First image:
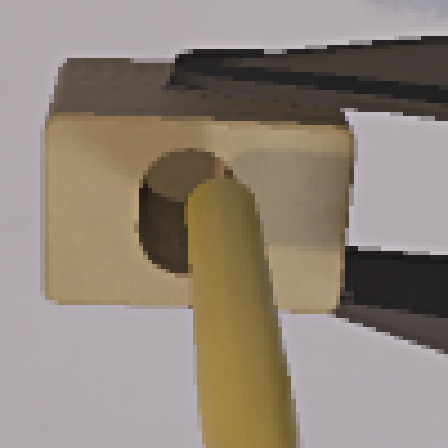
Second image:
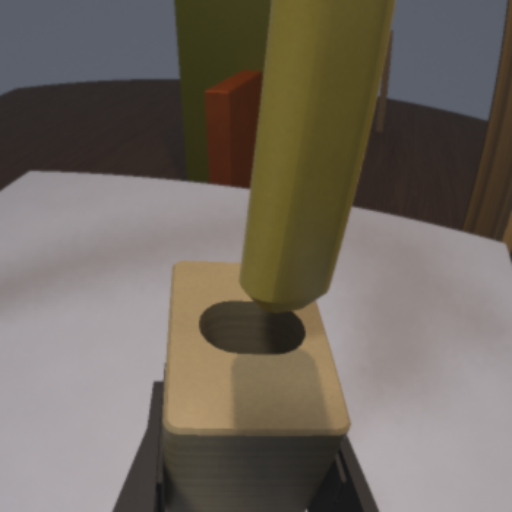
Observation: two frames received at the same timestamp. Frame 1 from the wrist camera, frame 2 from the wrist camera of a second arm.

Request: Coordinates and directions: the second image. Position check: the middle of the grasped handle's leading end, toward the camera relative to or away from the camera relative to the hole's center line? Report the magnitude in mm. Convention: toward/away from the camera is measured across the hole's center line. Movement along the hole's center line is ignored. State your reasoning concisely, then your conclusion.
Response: The second image: leading end at [281, 300], hole at [252, 326]
The first image: leading end at [224, 219], hole at [188, 213]
Let g be the gap along the axis, d the offset away from the second image's camera, and s the offset to the right in the second image
s ≈ 4.2 mm
In the second image it looks 5.2 mm out along the axis: 0.75 g + 0.66 d - 0.02 s = 5.2
In the first image it looks 5.2 mm across the axis (right is positive): -0.94 d + 0.34 s = 5.2
Solving: g = 10.6 mm, d = -4.0 mm
Final answer: 4.0 mm toward
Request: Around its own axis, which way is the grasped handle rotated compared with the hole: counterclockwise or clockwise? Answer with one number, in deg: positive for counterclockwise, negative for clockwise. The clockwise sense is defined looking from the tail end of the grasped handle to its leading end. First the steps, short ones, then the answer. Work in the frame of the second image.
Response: Across its leading end, its midline runs from [255, 303] to [305, 297]
Matched to the hole, that would run from [254, 298] to [308, 301]
So it's rolled about 15° counterclockwise
Final answer: 15
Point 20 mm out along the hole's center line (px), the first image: [191, 262]
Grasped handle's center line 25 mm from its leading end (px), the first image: [233, 286]
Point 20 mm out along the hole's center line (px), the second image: [267, 236]
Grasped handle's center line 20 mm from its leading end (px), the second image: [302, 194]
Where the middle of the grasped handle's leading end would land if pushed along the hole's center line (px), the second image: [271, 344]
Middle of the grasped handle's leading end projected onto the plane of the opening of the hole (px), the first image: [221, 195]
